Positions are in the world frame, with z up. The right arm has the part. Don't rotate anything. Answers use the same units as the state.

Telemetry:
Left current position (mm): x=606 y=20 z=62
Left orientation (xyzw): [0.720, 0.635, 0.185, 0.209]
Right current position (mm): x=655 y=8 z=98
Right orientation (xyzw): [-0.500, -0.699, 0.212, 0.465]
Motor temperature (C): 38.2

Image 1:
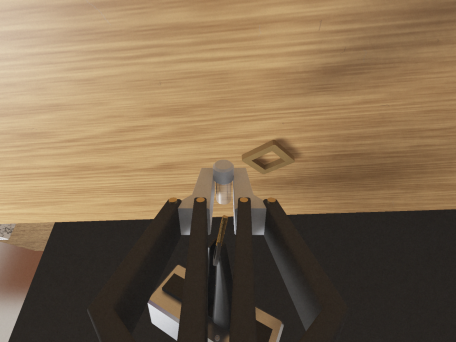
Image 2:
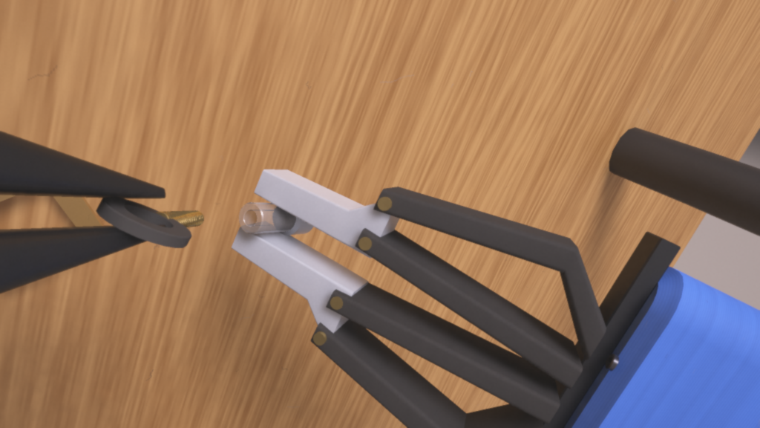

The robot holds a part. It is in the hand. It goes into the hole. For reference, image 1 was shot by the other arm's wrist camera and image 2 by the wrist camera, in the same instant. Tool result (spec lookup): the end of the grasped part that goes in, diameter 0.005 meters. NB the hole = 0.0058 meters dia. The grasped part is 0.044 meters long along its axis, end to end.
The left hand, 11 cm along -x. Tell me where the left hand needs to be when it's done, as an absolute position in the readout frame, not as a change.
x=496 y=20 z=62
